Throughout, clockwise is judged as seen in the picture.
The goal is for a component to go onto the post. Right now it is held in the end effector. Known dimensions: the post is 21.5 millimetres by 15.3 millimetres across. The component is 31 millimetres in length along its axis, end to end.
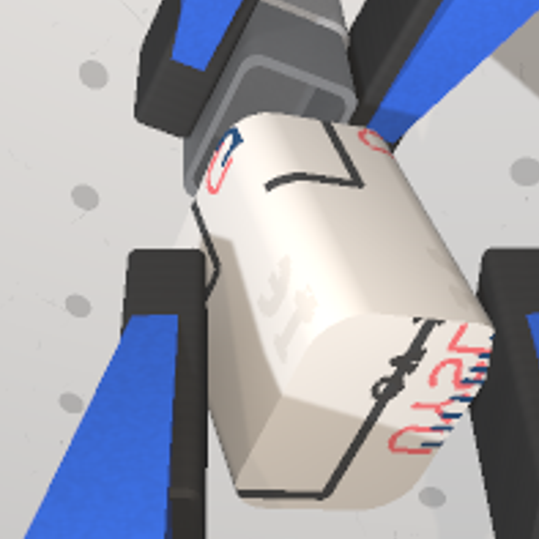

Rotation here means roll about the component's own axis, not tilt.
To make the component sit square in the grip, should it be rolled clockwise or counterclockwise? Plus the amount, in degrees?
Counterclockwise, 22°
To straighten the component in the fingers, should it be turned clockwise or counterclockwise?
Counterclockwise
